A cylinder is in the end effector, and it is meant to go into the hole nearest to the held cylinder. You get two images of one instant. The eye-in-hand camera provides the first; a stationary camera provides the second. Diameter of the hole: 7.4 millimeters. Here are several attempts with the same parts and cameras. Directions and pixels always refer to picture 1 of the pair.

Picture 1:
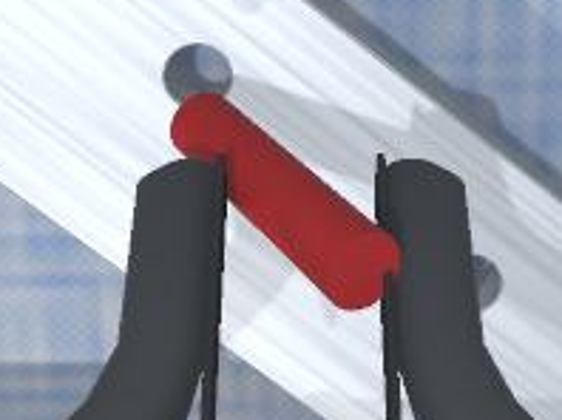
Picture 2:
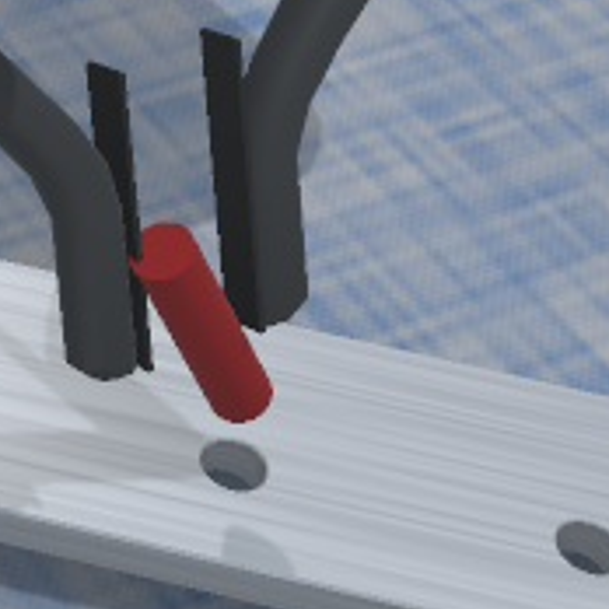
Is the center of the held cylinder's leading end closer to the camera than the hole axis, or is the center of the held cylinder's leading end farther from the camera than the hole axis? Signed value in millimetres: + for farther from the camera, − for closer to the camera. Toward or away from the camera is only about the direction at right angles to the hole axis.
+1
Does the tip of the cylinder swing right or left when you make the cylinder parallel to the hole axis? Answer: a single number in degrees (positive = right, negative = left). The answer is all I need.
+31
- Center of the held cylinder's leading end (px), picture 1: (201, 124)
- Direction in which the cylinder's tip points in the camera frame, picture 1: [-0.50, -0.29, 0.82]

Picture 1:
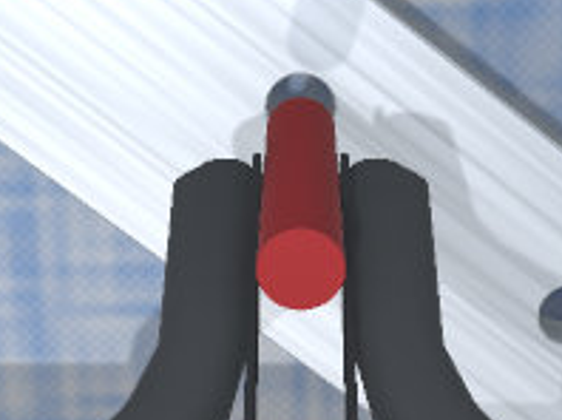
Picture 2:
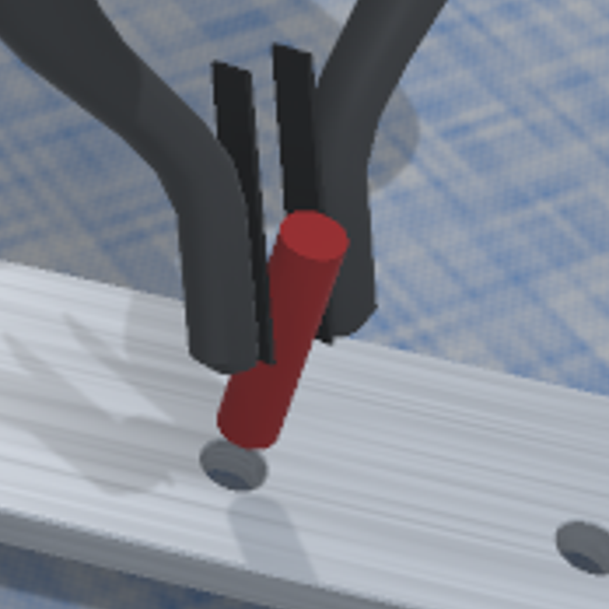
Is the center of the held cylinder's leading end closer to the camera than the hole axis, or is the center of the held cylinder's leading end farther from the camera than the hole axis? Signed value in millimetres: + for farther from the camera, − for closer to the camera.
0
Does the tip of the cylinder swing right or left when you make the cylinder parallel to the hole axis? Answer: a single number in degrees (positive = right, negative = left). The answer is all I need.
0
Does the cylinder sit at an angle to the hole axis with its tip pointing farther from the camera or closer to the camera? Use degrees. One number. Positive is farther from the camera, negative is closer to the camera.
0
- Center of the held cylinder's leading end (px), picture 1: (300, 129)
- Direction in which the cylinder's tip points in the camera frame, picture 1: [0.00, -0.23, 0.97]

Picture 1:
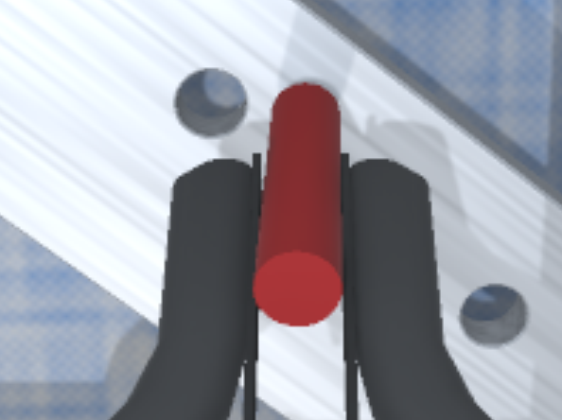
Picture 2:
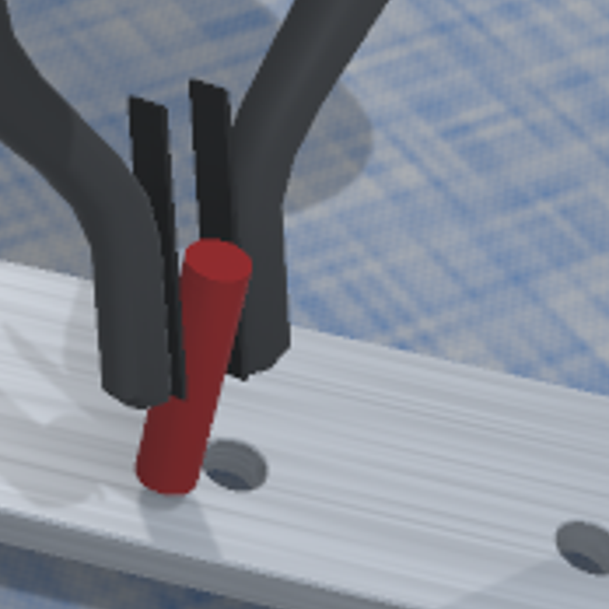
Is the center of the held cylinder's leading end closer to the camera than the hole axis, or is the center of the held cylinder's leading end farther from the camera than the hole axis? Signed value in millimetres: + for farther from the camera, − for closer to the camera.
0
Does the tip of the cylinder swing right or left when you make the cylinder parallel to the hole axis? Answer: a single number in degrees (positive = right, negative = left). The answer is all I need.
-3
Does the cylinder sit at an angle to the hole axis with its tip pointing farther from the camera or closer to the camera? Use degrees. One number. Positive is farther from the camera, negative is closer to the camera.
-7
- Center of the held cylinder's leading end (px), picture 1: (305, 113)
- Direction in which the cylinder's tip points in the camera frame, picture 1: [0.03, -0.34, 0.94]

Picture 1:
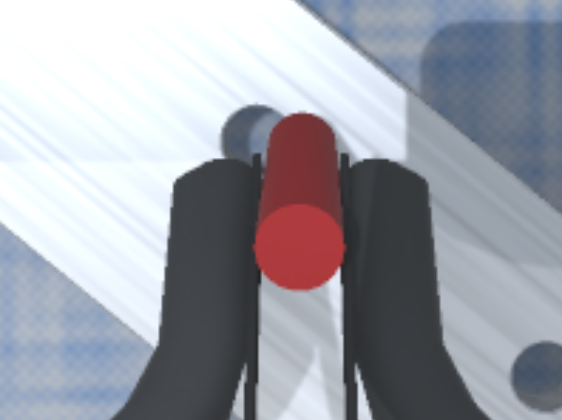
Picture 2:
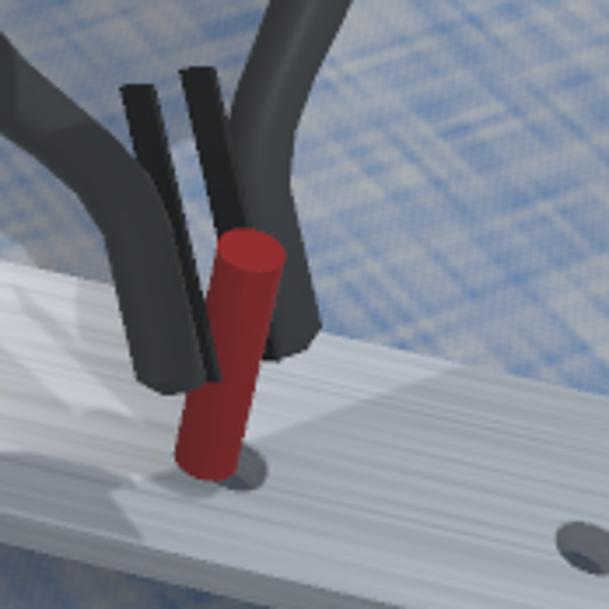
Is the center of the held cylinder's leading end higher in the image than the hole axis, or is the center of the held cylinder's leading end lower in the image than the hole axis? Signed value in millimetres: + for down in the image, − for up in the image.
0
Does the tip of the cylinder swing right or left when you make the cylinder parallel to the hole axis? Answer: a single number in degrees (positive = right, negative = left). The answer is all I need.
0
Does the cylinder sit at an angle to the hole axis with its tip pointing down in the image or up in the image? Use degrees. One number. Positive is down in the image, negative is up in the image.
-6
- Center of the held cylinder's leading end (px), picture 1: (302, 146)
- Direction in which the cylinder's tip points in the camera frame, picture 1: [0.01, -0.11, 0.99]

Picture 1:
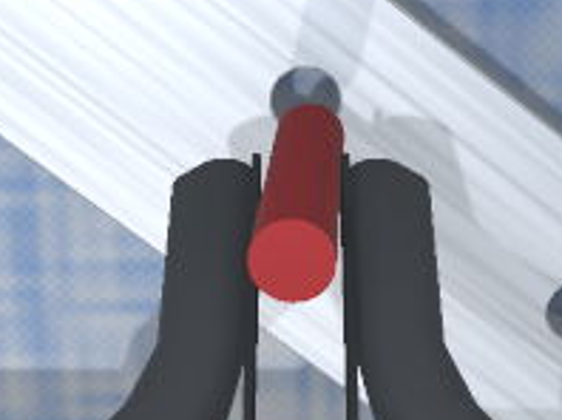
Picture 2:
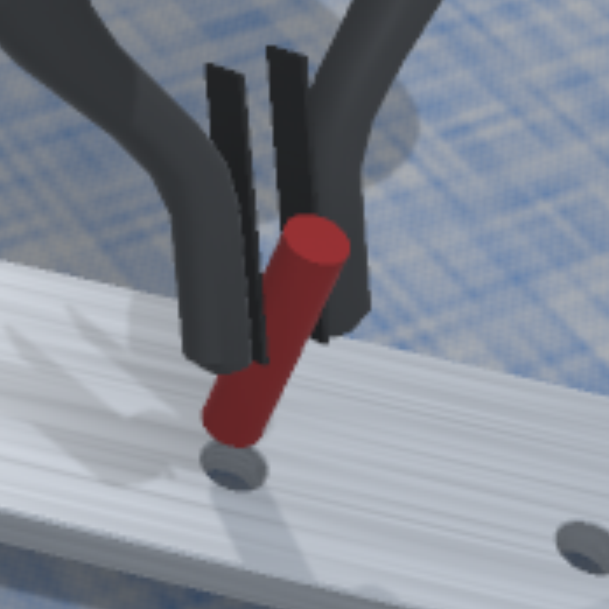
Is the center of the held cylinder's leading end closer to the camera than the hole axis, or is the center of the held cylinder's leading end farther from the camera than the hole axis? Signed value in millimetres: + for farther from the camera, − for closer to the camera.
+2
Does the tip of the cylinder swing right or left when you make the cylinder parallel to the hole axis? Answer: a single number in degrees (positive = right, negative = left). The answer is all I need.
-3
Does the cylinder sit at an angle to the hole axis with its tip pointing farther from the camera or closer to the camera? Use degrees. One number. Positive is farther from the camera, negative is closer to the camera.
+3
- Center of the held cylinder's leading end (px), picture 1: (310, 136)
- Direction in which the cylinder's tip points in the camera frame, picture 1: [0.05, -0.18, 0.98]
